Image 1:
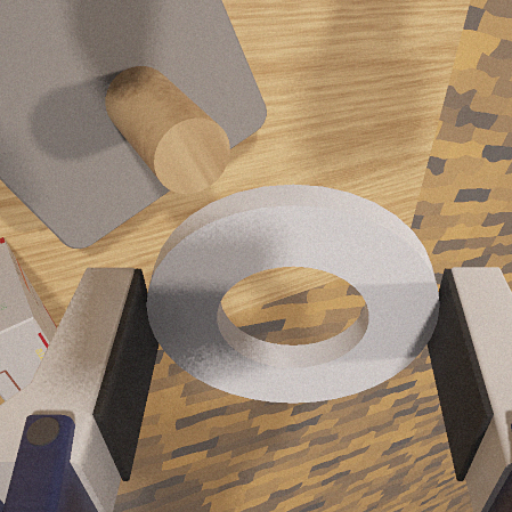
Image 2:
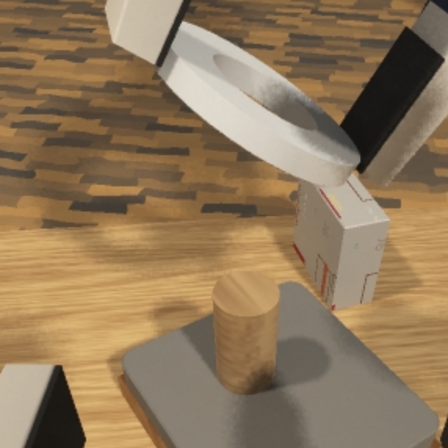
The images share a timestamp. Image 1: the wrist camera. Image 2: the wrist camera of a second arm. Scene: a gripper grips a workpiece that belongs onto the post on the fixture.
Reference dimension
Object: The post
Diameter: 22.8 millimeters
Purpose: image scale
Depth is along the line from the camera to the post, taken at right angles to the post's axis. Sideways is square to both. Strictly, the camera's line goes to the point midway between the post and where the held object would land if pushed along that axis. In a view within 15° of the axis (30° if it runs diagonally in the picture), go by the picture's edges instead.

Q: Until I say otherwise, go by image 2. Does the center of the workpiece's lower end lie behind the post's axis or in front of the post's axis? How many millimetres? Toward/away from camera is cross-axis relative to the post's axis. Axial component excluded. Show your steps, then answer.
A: Image 2: leading end at (254, 114), post at (246, 292)
Image 1: leading end at (293, 299), post at (193, 157)
Let g be the gap along the axis, d the offset away from image 2's camera, and s the offset to the right in image 2
s ≈ 1.8 mm
In image 2 it looks 46.9 mm out along the axis: 0.74 g + 0.68 d = 46.9
In image 1 it looks -5.4 mm across the axis (right is positive): -0.7 d - 0.72 s = -5.4
Solving: g = 58.0 mm, d = 5.9 mm
=> 5.9 mm behind

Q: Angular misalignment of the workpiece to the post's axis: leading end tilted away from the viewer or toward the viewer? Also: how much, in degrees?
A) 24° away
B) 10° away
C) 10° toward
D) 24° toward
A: C
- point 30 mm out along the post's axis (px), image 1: (243, 210)
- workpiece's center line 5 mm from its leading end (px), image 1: (293, 316)
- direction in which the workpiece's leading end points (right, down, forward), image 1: [0.00, -0.70, 0.72]
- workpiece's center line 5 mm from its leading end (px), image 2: (263, 97)
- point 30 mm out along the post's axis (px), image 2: (246, 217)
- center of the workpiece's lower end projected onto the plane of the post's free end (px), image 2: (251, 281)
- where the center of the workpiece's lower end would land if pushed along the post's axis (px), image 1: (185, 176)
